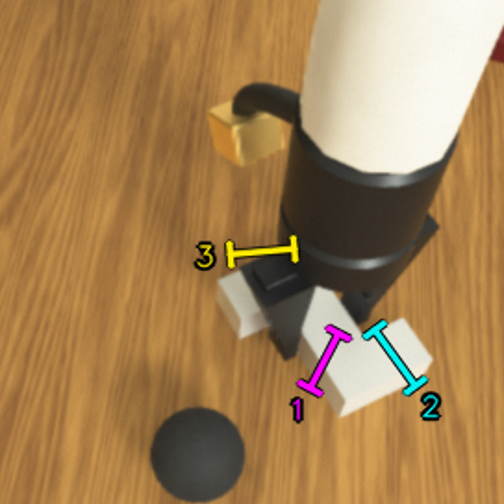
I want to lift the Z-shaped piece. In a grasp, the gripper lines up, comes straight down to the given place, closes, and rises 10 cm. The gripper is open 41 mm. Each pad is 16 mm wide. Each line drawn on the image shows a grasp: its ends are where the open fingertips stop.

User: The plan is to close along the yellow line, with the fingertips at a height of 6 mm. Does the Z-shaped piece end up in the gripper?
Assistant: No.
